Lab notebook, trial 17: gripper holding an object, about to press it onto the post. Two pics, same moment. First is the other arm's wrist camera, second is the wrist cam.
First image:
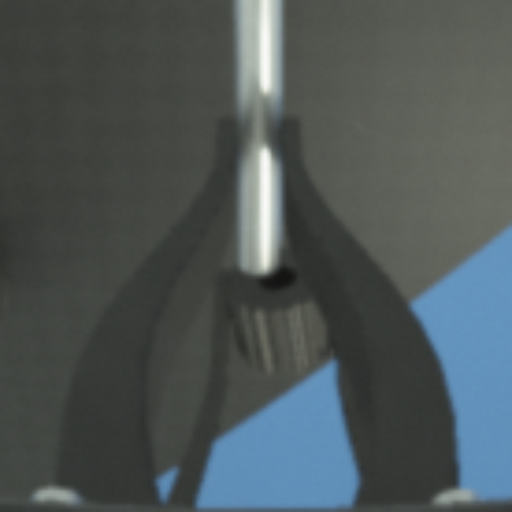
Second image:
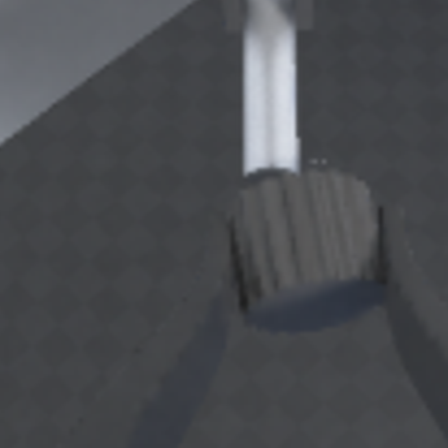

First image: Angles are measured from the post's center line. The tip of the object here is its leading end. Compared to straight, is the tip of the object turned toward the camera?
No
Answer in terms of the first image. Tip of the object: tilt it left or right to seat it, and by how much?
Right by 8°
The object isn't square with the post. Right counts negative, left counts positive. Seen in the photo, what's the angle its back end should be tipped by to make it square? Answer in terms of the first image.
8°
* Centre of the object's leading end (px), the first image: (277, 278)
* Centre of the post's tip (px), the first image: (259, 261)
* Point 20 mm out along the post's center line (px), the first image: (258, 330)
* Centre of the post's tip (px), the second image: (271, 176)
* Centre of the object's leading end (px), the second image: (297, 204)
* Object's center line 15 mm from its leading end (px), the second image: (314, 293)
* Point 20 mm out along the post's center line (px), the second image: (274, 299)
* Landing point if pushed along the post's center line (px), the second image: (296, 176)
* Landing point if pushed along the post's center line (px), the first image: (277, 261)
